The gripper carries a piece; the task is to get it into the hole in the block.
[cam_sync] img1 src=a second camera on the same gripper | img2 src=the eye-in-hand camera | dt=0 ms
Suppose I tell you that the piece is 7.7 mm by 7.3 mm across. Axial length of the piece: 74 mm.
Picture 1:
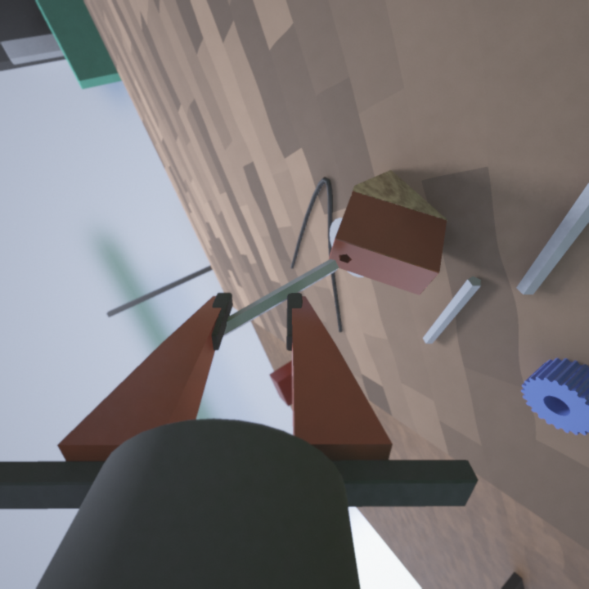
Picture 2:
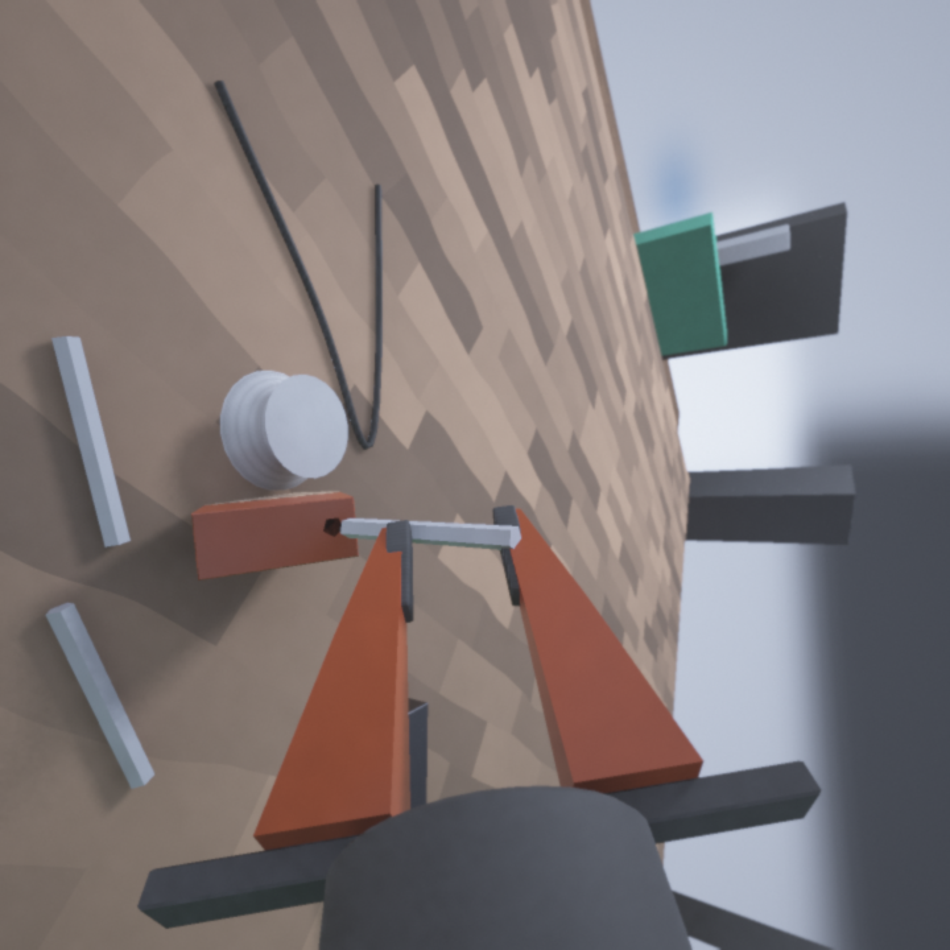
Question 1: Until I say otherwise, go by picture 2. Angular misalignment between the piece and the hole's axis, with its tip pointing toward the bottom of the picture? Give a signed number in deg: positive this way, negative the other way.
1

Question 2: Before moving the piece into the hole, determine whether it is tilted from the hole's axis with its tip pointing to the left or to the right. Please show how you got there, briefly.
Tip at [347, 527]
50 mm back along its center line: [452, 534]
If it were straight, that would be at [373, 547]
The difference has a component of 86.3 px to the right
At about 3.09 px/mm, that's 86.3 / 3.09 = 27.9 mm
Its tail end leans asin(27.9 / 50) = 34° that way, so its tip points to the left
Answer: Left
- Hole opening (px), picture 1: [345, 258]
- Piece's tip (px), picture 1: [334, 264]
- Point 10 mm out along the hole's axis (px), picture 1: [340, 271]
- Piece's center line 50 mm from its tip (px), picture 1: [259, 307]
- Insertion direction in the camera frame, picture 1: [0.34, -0.80, 0.49]
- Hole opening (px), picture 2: [333, 526]
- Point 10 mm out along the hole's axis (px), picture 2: [336, 529]
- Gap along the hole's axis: 6.8 mm
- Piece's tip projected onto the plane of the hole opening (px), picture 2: [345, 525]
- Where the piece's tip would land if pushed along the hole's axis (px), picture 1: [337, 255]
